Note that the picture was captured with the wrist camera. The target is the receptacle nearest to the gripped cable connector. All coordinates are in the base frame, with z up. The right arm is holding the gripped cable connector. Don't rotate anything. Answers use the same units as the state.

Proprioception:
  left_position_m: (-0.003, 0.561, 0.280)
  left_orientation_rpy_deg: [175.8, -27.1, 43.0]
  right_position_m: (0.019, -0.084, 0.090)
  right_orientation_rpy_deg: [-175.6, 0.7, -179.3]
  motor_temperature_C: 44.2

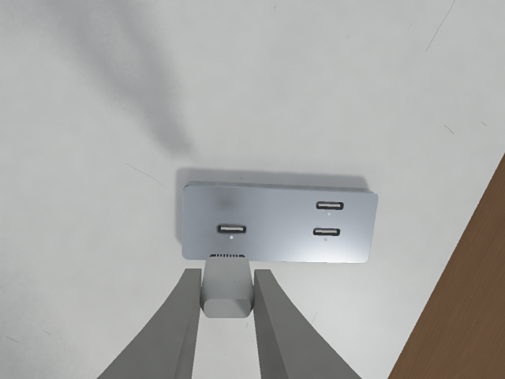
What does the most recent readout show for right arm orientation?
[-175.6, 0.7, -179.3]
